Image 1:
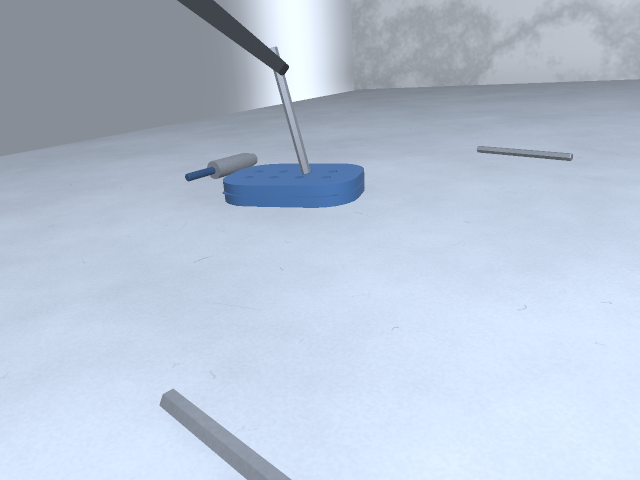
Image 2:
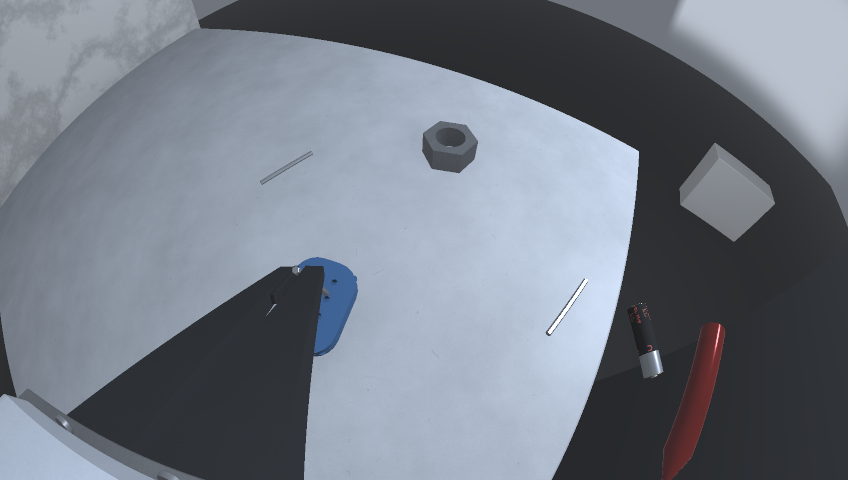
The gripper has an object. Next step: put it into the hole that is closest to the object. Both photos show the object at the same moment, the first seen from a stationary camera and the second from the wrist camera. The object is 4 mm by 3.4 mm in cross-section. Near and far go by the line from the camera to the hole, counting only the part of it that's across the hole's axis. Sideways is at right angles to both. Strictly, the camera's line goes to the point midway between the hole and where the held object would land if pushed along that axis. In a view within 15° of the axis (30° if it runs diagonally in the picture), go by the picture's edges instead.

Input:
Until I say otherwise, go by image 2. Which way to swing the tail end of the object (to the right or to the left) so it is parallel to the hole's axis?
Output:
Right
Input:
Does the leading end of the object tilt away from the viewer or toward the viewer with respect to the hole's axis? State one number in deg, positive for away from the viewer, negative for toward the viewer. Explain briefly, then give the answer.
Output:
Leading end at (326, 293)
50 mm back along its center line: (296, 270)
If it were straight, that would be at (302, 251)
The difference has a component of 12.5 px toward the viewer
At about 1.82 px/mm, that's 12.5 / 1.82 = 6.9 mm
Its tail end leans asin(6.9 / 50) = 8° that way, so its leading end points away from the viewer
Answer: 8
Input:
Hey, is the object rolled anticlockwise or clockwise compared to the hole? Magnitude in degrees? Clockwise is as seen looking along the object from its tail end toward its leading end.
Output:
Can't tell exactly from this view: probably between 15° anticlockwise and 51° anticlockwise. A closer look or another angle would help.
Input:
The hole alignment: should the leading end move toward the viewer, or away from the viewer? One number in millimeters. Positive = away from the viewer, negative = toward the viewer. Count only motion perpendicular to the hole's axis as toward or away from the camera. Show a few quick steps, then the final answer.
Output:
Image 2: leading end at (326, 293), hole at (326, 299)
Image 1: leading end at (306, 173), hole at (299, 177)
Let g be the gap along the axis, d the offset away from image 2's camera, and s the offset to the right in image 2
s ≈ 1.9 mm
In image 2 it looks 2.9 mm out along the axis: 0.43 g + 0.9 d - 0.01 s = 2.9
In image 1 it looks 1.4 mm out along the axis: 0.98 g + 0.12 d - 0.18 s = 1.4
Solving: g = 1.5 mm, d = 2.5 mm
Answer: -2.5
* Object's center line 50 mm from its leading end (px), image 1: (273, 51)
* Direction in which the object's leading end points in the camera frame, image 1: [0.26, 0.92, 0.30]
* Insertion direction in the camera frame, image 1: [0.07, 0.94, 0.34]
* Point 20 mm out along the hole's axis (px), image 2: (317, 285)
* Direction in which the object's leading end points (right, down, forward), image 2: [0.01, 0.36, 0.93]
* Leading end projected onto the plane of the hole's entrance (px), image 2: (326, 294)
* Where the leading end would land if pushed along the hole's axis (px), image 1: (306, 176)
